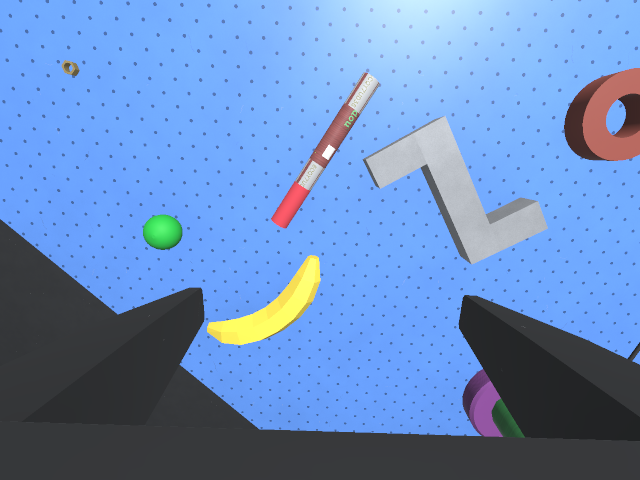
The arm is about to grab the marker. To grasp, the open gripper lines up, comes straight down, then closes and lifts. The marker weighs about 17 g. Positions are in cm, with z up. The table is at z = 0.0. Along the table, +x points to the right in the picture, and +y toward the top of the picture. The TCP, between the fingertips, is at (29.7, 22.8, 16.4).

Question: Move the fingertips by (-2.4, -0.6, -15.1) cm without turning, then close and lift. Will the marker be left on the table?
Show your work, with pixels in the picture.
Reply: Open fingertips: (242, 229) and (358, 232)
Their height above the table: 1.3 cm
Way in: clear.
The fingers overlap it by 0.3 cm from their tips.
They only catch its edge, so the first finger pushes it aside.
Answer: Yes
